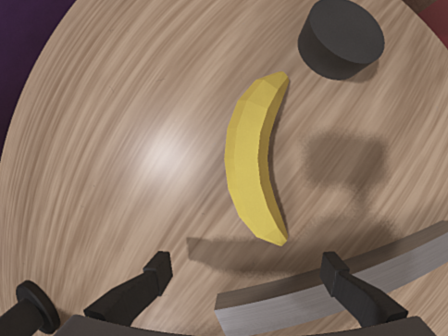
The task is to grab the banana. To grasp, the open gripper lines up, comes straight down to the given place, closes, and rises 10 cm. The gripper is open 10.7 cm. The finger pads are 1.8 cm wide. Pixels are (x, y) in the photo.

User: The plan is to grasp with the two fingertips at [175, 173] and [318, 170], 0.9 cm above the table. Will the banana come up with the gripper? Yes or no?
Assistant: Yes
